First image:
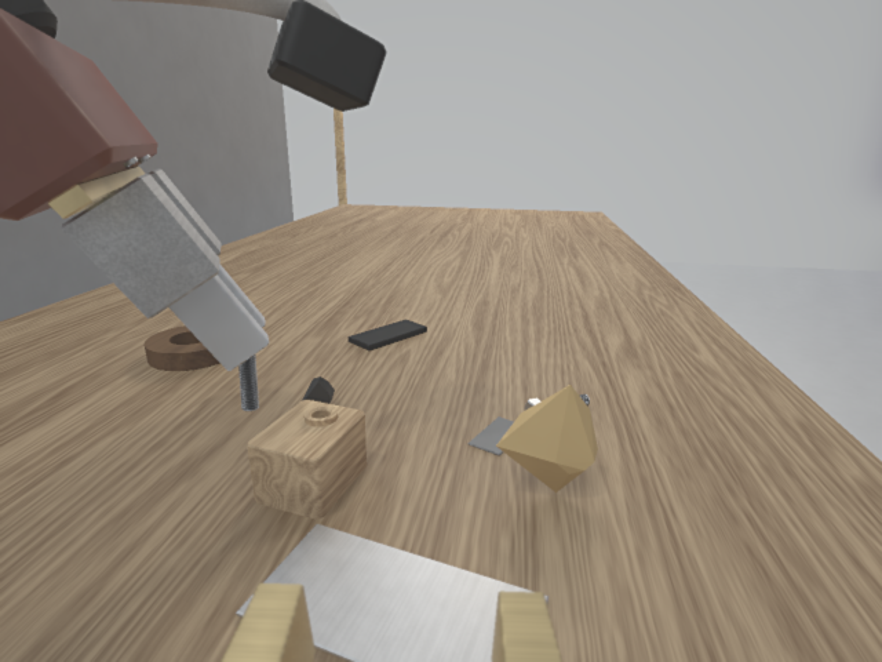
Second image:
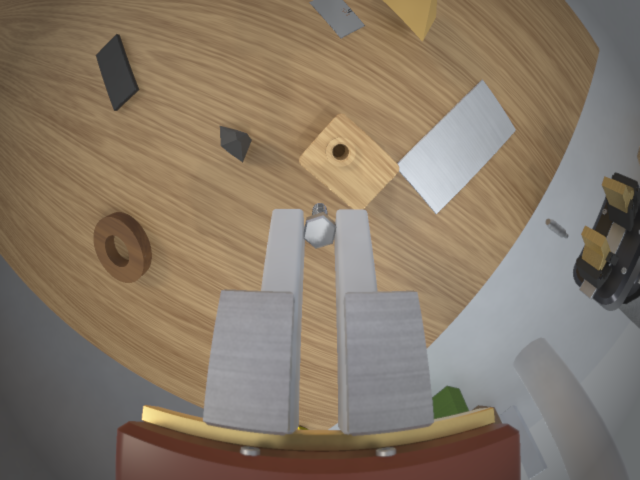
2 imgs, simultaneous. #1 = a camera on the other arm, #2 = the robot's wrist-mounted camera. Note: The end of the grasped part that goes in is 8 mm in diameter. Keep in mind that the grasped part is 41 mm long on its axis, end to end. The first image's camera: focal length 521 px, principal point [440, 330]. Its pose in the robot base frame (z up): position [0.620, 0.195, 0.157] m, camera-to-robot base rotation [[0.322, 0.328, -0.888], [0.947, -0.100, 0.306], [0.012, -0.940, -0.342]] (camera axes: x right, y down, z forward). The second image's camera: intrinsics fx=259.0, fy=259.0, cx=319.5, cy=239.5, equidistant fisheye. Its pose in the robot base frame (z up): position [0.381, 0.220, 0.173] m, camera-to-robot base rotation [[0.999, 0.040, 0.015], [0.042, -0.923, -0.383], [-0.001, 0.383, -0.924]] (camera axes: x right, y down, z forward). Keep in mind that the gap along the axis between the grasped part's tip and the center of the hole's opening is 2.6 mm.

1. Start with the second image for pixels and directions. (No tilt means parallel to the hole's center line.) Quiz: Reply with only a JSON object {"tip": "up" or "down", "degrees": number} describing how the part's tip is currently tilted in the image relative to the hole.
{"tip": "down", "degrees": 2.8}

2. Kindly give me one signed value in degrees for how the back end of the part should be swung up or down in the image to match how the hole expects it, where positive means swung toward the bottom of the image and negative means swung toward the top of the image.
+2.8°

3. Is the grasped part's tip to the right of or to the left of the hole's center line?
Left

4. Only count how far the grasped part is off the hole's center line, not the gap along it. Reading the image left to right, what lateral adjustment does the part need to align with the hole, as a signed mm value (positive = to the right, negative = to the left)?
+11 mm

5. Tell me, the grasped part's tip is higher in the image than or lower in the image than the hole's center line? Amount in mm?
31 mm lower

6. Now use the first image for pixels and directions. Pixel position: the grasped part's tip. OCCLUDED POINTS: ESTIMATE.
[250, 408]

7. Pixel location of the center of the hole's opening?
[320, 412]

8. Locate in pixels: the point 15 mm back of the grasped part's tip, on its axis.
[248, 379]

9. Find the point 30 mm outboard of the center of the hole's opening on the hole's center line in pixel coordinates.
[316, 354]

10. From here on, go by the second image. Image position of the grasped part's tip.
[319, 209]

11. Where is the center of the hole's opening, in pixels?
[340, 152]

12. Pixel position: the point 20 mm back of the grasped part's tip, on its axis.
[319, 219]

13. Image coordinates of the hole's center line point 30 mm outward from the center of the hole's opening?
[346, 156]

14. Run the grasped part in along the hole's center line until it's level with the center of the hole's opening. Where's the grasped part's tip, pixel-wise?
[319, 208]

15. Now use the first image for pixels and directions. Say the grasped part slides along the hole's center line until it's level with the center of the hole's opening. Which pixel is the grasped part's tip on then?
[251, 412]
